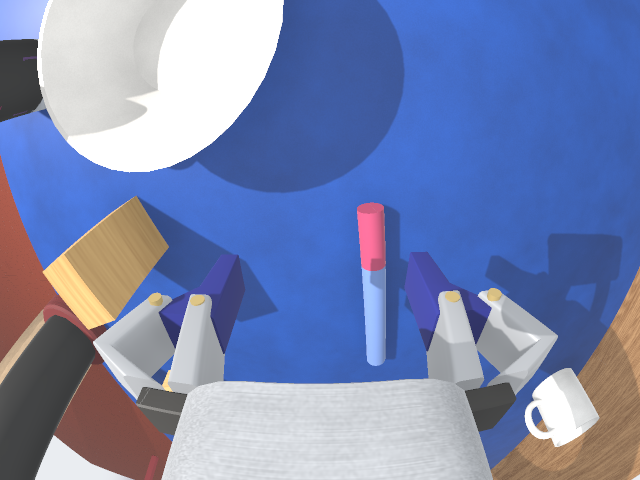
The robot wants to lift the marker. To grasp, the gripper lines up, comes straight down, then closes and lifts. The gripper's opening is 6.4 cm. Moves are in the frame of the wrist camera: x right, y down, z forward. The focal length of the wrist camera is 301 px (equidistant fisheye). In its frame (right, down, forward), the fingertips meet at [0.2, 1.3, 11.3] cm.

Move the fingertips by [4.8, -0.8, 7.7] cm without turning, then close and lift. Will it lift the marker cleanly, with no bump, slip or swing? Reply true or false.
true

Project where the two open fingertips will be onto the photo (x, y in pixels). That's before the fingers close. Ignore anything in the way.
[348, 247] and [442, 245]
